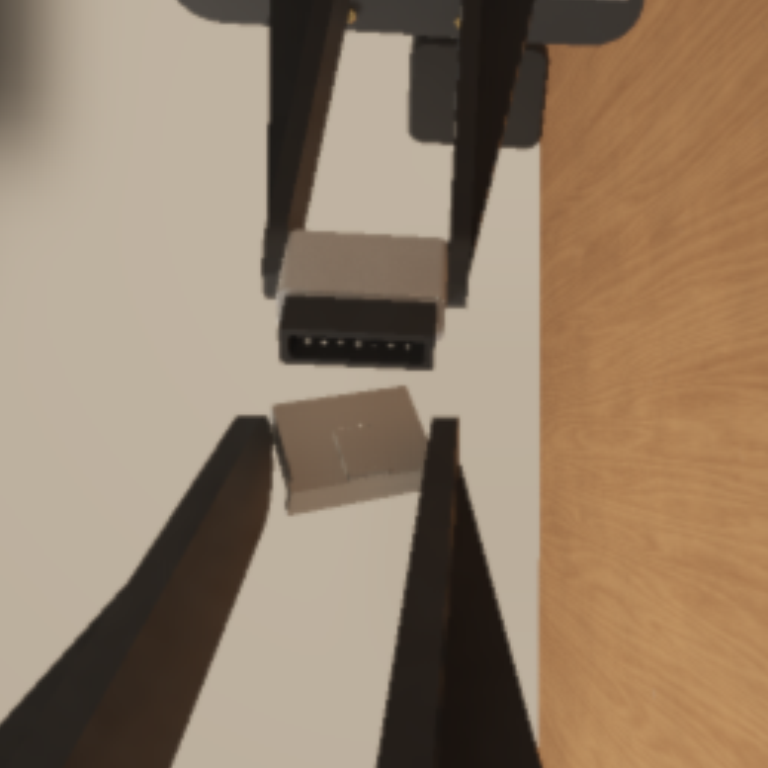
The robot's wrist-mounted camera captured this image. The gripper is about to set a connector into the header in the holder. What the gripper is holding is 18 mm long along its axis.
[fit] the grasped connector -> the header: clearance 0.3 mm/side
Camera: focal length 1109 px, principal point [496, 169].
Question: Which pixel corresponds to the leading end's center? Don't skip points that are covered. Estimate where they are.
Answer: [338, 403]

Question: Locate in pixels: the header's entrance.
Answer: [356, 350]

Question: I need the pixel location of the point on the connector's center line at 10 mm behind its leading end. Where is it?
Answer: [354, 450]

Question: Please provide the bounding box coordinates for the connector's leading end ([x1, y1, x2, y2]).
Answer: [267, 383, 406, 424]

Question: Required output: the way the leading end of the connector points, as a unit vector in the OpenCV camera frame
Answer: [-0.36, -0.63, 0.69]

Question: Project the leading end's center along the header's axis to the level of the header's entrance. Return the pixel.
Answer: [345, 350]

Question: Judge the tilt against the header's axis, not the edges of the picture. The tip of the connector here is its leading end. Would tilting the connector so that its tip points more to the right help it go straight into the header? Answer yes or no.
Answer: yes

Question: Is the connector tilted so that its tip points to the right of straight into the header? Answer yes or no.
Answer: no

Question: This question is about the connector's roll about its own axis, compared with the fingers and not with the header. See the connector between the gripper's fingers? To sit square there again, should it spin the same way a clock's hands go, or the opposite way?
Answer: It should spin the opposite way to a clock's hands, by 14°.

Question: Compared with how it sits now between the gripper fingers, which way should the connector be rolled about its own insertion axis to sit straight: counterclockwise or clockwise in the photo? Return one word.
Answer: counterclockwise

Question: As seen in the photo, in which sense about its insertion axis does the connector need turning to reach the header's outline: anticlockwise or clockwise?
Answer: anticlockwise

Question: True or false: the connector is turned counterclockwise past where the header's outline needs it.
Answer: False
